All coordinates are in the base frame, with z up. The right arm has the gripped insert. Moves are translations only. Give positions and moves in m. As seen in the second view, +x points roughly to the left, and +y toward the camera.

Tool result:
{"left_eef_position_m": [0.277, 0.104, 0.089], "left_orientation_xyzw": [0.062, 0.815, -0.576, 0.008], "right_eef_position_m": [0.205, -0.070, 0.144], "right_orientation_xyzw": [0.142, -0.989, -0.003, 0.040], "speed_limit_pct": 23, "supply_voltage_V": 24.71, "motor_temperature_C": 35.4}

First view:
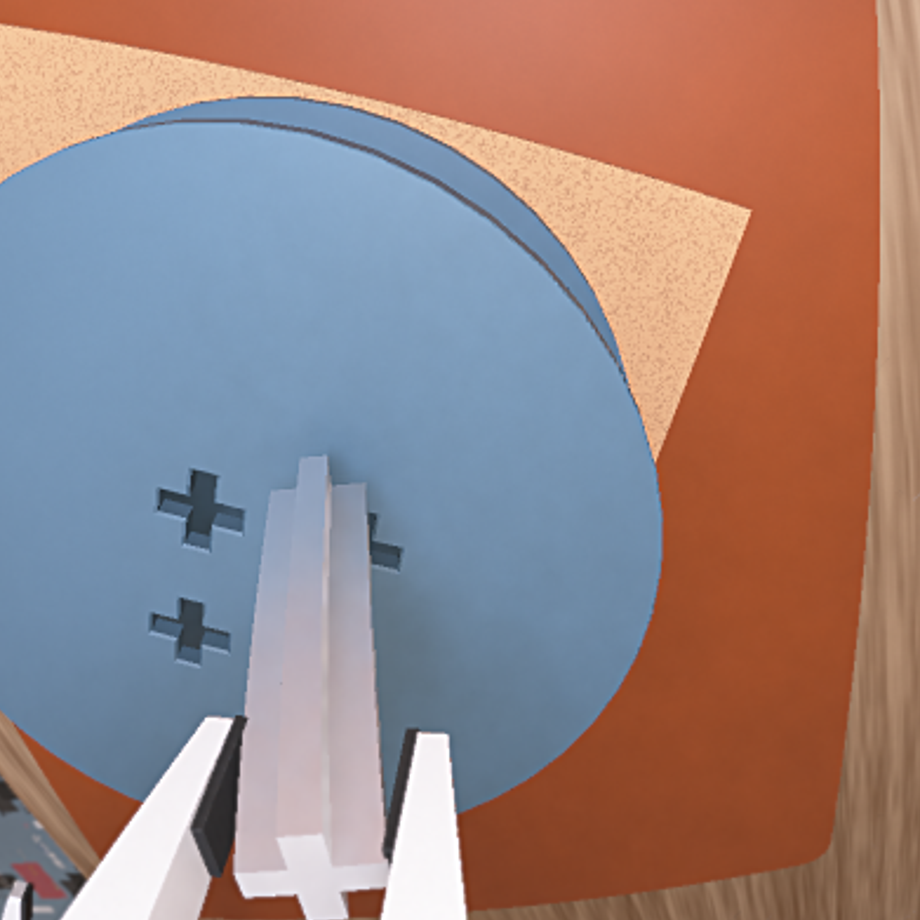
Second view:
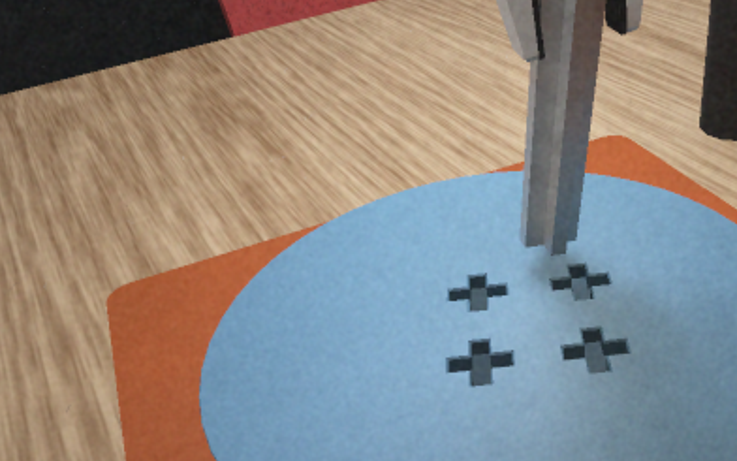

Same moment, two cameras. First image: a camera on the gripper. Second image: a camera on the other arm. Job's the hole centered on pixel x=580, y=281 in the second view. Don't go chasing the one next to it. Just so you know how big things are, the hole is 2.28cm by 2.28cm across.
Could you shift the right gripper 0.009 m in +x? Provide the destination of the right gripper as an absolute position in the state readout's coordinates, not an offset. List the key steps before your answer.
Now at [0.205, -0.070, 0.144]
Move by [0.009, 0.000, 0.000]
x: 0.205 + 0.009 = 0.214
y: -0.070 + 0.000 = -0.070
z: 0.144 + 0.000 = 0.144
Final answer: [0.214, -0.070, 0.144]
